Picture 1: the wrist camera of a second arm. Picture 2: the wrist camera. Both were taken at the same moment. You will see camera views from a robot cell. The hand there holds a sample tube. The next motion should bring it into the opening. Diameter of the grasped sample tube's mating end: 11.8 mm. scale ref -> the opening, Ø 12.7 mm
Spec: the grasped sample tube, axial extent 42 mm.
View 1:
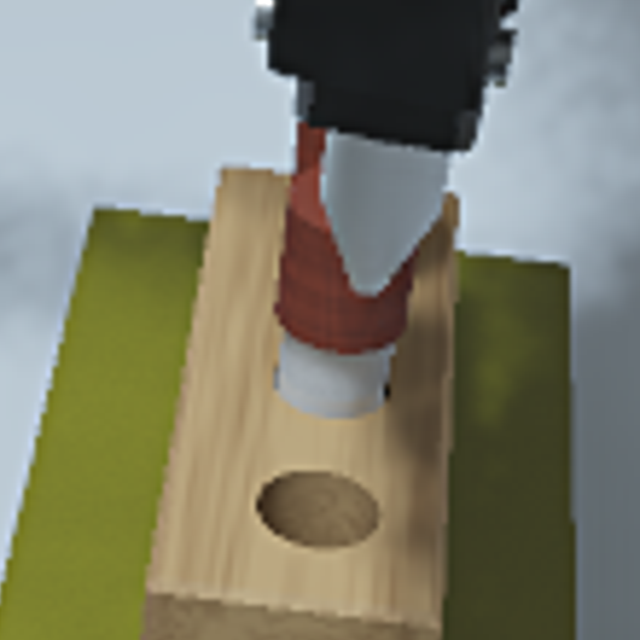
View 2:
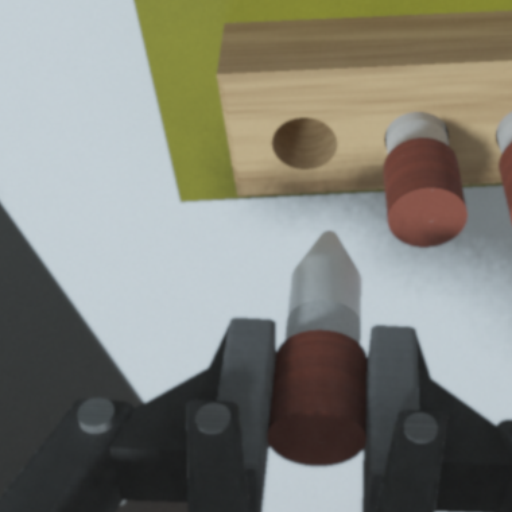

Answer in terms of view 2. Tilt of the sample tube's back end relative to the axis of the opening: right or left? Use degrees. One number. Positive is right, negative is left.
-3
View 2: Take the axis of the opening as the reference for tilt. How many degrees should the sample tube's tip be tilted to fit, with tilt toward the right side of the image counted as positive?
-3°
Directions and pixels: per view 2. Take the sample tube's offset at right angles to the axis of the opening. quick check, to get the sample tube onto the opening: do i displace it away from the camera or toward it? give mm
toward the camera, 1.4 mm
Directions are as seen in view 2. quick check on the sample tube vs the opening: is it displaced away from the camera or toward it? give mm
away from the camera, 1.4 mm
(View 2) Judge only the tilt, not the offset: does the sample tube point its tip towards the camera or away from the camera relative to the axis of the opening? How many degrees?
towards, 1°
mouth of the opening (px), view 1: (318, 509)
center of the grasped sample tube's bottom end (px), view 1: (366, 285)
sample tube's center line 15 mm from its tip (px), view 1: (387, 158)
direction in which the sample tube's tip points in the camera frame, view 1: [-0.10, 0.75, 0.66]
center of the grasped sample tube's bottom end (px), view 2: (329, 236)
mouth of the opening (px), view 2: (304, 144)
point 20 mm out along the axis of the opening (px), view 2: (303, 212)
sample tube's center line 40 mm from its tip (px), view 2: (317, 429)
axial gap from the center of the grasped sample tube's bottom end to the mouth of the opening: 24.8 mm
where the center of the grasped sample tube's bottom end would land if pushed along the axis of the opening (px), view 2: (327, 150)
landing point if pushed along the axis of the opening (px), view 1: (338, 484)
